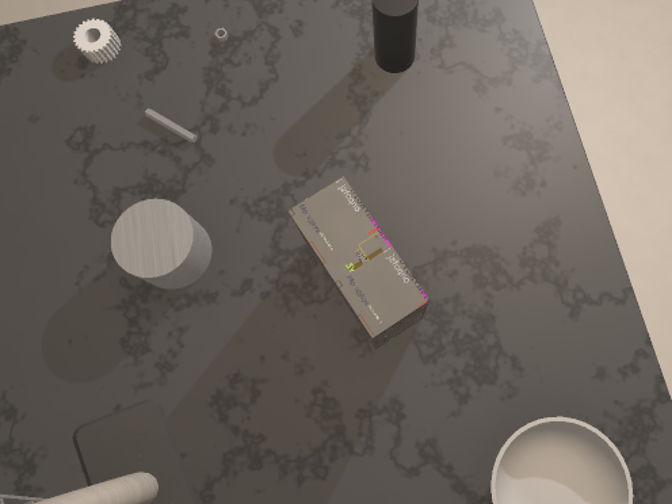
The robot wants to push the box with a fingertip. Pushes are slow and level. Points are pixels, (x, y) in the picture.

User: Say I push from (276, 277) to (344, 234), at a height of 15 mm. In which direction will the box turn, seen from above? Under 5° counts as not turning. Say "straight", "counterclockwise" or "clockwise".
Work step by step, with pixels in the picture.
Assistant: In the picture, it goes mostly right.
The center of mass is at (360, 268). Projected to the push's height, it's at (362, 276).
The push's line passes above the center of mass.
Pushing right, above the center of mass, turns it clockwise.
Answer: clockwise
